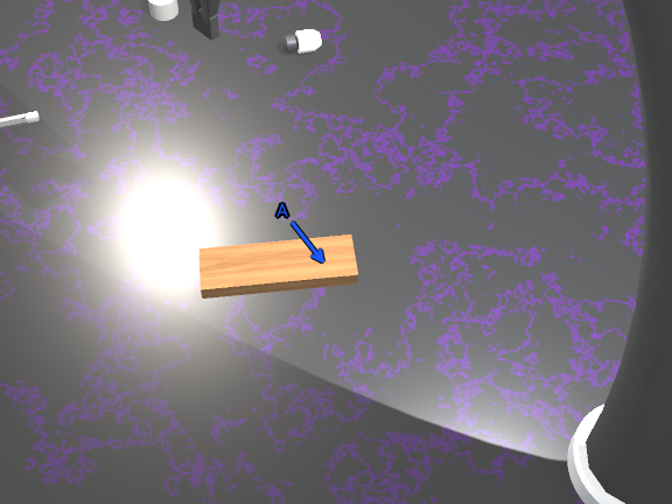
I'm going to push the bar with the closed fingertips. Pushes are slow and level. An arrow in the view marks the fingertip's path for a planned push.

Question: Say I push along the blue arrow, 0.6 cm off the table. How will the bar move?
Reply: It slides, and turns clockwise by about 20° (seen from above).
